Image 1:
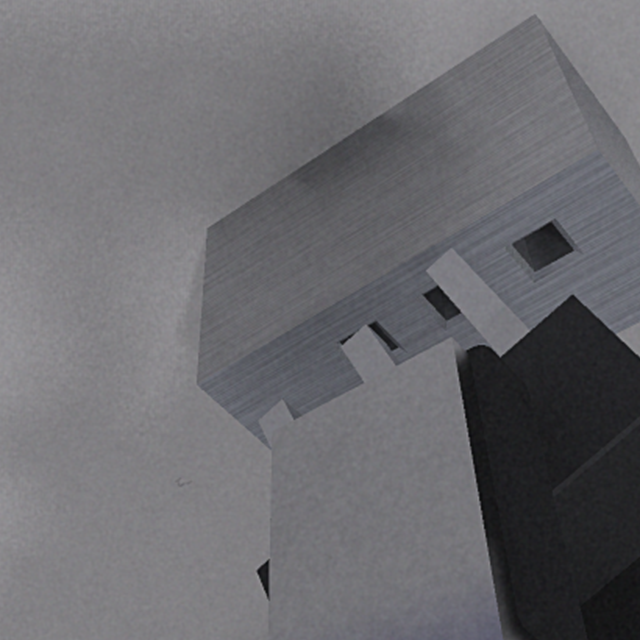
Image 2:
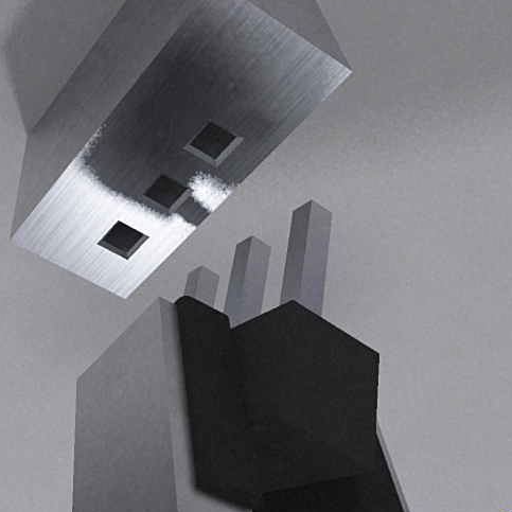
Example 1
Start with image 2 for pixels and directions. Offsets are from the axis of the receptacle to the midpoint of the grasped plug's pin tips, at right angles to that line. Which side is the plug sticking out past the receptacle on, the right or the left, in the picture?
right
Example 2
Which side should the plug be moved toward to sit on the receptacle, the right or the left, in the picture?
left
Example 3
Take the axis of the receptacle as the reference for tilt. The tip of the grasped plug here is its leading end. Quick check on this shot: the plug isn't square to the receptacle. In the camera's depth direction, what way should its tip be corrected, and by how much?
Away from the camera, 10°
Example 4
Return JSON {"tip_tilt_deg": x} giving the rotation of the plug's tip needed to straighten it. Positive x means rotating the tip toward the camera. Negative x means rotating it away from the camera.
{"tip_tilt_deg": -10}
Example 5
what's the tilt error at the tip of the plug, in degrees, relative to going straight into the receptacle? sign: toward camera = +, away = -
+10°
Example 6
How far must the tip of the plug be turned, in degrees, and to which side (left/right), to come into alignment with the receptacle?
17 degrees, left
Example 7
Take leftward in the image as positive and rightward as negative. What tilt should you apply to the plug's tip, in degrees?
17°
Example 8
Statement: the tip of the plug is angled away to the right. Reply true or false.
true
